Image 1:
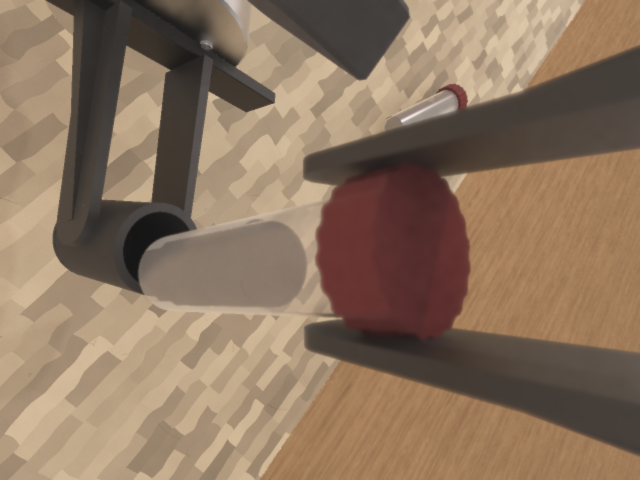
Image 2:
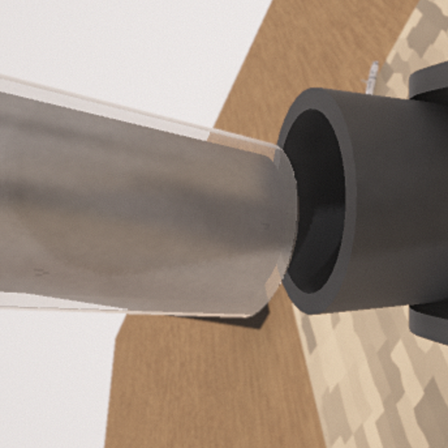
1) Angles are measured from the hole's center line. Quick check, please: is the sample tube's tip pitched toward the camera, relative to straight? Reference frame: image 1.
No
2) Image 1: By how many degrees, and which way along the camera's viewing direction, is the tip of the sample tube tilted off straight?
9° away from the camera
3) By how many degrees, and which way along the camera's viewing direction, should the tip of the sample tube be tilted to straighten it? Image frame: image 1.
9° toward the camera
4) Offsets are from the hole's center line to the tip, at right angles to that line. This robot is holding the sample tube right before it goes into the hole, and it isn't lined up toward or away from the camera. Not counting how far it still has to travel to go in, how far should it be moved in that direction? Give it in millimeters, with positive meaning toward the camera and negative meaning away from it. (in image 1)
+4.4 mm
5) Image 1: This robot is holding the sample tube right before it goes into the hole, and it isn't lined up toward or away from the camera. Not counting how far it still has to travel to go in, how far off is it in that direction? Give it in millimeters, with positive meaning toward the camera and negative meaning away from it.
-4.4 mm
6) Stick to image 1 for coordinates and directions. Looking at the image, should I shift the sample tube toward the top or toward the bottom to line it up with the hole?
Shift it toward the top of the image.
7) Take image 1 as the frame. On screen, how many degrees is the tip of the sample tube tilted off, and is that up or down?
9°, down
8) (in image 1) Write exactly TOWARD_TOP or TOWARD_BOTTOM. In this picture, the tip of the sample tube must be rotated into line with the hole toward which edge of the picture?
TOWARD_TOP
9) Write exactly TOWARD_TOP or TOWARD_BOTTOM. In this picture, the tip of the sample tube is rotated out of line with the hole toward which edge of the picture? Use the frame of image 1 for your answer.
TOWARD_BOTTOM
